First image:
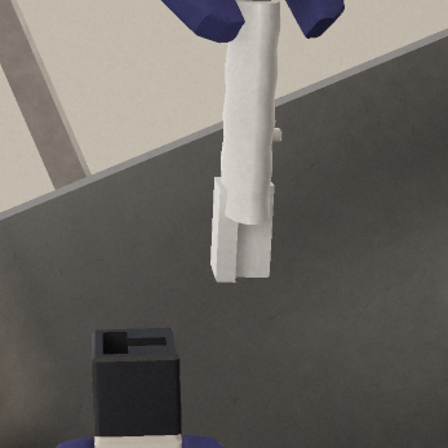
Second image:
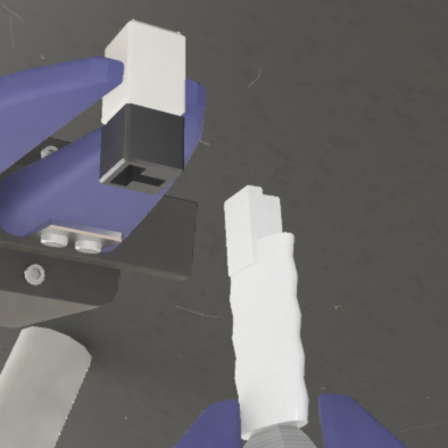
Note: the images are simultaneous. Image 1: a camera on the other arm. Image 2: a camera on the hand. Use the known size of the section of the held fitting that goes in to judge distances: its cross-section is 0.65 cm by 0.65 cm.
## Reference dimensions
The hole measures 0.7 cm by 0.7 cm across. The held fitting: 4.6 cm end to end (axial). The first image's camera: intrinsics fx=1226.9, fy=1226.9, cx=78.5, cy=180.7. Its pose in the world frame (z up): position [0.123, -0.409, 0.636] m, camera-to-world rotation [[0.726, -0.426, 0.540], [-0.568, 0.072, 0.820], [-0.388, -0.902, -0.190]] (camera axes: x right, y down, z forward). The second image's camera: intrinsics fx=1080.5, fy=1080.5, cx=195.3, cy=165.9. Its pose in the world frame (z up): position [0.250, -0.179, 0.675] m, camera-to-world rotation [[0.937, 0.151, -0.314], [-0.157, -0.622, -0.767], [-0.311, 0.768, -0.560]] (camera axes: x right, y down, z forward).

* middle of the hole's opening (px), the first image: (134, 342)
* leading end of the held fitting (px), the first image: (240, 274)
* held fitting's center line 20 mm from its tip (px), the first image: (249, 108)
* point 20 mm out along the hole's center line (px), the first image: (128, 166)
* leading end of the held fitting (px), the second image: (255, 196)
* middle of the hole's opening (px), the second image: (141, 178)
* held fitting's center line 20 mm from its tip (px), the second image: (266, 335)
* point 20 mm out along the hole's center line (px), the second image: (136, 311)
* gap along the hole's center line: 0.41 cm
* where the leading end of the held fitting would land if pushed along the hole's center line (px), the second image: (255, 169)
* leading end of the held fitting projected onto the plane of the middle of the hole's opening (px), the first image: (240, 307)
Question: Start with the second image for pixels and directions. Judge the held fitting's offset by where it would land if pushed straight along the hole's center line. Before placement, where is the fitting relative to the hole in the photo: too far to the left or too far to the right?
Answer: It's too far to the right.
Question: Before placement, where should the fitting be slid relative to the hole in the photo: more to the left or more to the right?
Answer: It should be slid more to the left.
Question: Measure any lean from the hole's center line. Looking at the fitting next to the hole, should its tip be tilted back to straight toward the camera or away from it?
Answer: Its tip should be tilted back away from the camera.
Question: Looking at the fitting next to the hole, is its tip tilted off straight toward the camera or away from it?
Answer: Its tip is tilted off toward the camera.
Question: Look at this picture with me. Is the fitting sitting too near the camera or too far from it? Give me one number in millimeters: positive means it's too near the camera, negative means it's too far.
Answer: +3.2 mm
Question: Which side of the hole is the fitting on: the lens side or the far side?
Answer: the lens side
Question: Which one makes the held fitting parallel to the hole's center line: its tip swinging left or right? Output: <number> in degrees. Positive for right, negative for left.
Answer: 3
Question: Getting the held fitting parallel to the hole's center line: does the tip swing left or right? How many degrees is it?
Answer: 3 degrees right
